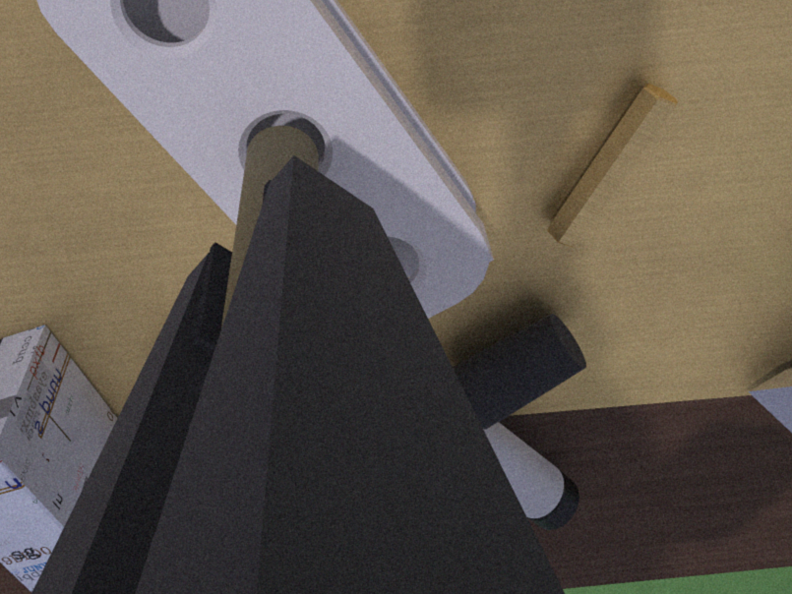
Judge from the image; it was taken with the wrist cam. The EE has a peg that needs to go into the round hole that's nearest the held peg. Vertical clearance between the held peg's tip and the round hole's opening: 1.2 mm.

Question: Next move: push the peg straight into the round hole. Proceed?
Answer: Yes. It's lined up and straight, so push it straight in.

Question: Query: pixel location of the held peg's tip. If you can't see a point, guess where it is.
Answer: [282, 157]

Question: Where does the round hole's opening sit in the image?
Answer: [285, 152]

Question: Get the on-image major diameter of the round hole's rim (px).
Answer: 80

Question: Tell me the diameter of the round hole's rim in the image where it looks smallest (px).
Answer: 69

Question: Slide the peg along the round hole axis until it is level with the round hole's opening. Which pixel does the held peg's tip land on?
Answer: [282, 154]

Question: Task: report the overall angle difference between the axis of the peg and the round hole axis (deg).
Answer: 0.0

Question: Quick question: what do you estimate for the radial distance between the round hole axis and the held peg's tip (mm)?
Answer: 0.8
